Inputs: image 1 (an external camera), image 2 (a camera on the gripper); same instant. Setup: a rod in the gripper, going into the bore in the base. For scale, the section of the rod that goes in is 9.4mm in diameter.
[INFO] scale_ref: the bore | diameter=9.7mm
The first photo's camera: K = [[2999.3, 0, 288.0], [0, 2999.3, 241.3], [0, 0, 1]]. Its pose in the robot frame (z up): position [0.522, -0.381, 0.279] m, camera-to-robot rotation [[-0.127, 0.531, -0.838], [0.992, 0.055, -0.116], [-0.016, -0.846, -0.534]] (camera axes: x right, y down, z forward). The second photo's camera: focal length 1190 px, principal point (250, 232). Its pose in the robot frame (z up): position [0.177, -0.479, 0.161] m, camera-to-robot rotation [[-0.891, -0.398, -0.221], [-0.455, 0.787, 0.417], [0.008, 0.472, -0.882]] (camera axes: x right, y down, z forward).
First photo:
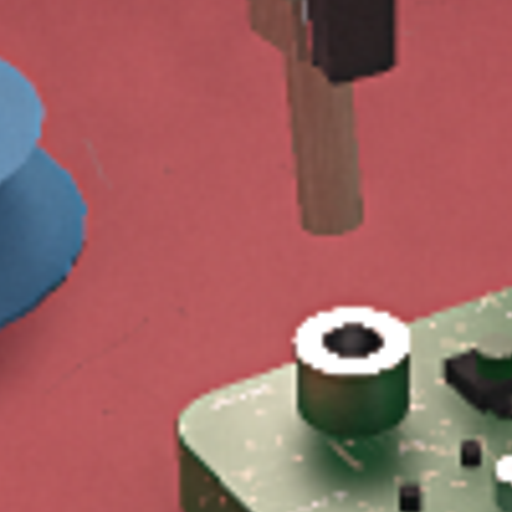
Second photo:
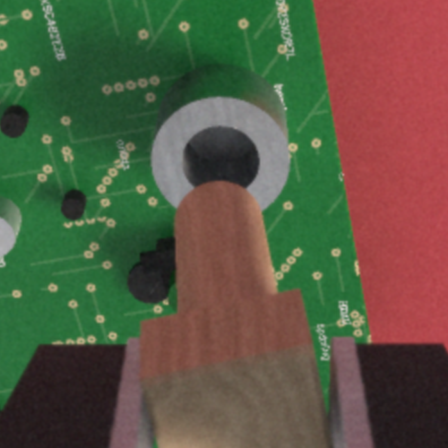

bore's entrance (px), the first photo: (352, 341)
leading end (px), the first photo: (332, 220)
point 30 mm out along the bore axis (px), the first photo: (351, 169)
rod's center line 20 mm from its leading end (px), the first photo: (320, 98)
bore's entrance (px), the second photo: (220, 161)
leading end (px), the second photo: (218, 221)
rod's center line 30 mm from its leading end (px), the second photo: (235, 368)
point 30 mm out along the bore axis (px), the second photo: (216, 285)
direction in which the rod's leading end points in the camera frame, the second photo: [-0.07, -0.42, 0.90]
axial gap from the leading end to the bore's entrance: 21.9 mm
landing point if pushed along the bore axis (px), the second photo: (221, 139)
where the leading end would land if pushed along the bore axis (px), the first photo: (333, 344)

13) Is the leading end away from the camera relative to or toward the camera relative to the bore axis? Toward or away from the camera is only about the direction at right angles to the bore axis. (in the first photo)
toward

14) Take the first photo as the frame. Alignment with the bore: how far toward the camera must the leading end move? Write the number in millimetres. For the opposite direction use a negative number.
-1.0

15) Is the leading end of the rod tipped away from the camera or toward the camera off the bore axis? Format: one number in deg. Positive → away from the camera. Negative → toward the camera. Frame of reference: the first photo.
-2.3

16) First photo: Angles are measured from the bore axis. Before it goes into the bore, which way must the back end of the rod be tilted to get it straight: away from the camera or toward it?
The back end must be tilted 2.3° toward the camera.
